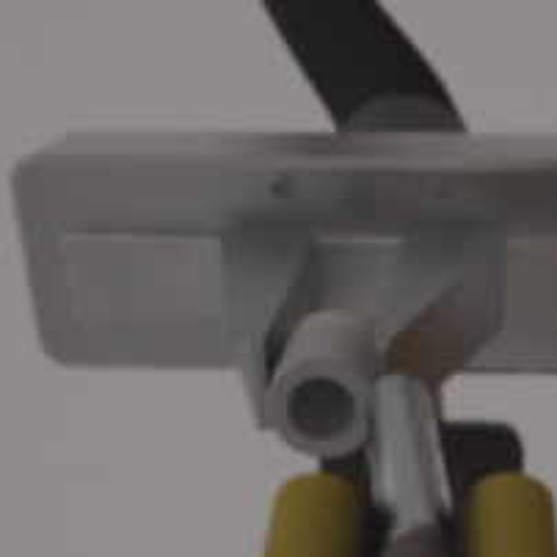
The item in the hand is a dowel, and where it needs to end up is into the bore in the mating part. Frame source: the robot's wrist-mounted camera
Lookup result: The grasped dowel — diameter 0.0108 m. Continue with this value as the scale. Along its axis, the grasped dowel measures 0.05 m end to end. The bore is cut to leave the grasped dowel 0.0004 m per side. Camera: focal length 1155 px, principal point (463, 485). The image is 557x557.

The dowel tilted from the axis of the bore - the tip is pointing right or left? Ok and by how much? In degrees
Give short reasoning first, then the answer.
Tip at (396, 403)
30 mm back along its center line: (408, 487)
If it were straight, that would be at (385, 487)
The difference has a component of 21.9 px right
At about 7.1 px/mm, that's 21.9 / 7.1 = 3.1 mm
Its rear end leans asin(3.1 / 30) = 6° that way, so its tip points left
=> Left, 6 degrees
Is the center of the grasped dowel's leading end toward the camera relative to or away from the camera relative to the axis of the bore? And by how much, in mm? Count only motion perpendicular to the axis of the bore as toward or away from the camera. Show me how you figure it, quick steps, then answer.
Tip at (396, 403), bore at (321, 409)
Gap along the axis ≈ 0.6 mm
Pushed straight in, it lands at (396, 401)
Its miss has a component of 22.9 px toward the camera
Scale that way ≈ 5.56 px/mm
Offset = 22.9 / 5.56 = 4.1 mm
=> Toward, 4.1 mm
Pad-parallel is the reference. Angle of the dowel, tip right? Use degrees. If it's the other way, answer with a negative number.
-6
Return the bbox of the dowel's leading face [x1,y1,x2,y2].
[368, 376, 424, 428]
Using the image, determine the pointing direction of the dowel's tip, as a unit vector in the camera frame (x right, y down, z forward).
[-0.10, -0.46, 0.88]
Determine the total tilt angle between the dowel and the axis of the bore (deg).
6 degrees
